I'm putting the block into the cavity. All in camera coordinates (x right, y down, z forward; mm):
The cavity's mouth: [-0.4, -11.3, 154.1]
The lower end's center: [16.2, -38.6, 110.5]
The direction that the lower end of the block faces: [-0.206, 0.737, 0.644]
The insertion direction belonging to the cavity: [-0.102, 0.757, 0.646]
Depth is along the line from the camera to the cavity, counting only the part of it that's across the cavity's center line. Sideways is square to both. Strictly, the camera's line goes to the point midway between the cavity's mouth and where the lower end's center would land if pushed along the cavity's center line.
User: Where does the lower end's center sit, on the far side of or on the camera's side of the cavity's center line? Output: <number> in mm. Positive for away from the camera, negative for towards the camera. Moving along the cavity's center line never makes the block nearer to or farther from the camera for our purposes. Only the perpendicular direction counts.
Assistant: -14
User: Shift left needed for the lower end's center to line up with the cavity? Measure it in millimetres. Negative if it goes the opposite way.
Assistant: +13
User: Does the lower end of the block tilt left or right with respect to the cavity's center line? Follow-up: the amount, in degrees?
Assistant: Left, 6°
